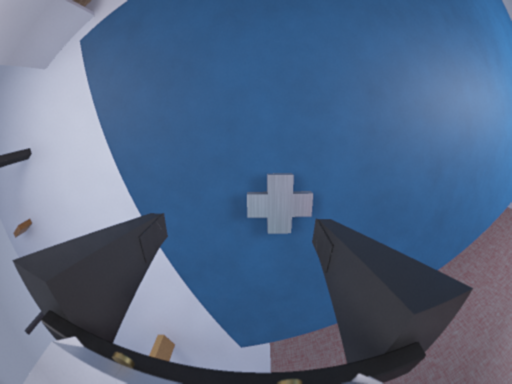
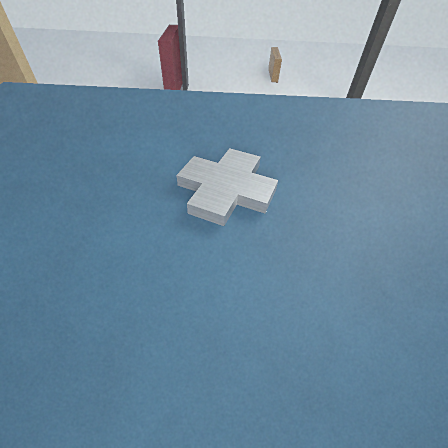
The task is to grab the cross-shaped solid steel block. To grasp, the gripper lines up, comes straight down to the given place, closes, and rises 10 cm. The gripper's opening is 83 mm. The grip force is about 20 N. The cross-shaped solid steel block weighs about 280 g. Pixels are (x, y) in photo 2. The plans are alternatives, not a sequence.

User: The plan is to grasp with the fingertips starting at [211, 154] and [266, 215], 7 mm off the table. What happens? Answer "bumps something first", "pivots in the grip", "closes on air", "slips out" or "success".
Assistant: success

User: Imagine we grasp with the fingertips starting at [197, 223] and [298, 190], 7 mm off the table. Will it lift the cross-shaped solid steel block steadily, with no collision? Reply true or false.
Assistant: false

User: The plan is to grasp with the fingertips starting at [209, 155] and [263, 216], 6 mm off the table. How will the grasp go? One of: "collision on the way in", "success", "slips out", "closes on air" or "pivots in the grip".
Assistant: success

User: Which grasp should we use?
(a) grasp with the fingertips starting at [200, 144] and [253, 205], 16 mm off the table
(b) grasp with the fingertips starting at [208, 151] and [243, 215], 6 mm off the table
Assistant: (b)

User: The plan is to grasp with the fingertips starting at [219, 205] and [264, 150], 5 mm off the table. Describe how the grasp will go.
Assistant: A finger hits the cross-shaped solid steel block on the way in.

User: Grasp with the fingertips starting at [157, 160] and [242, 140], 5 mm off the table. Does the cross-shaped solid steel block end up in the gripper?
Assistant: No.
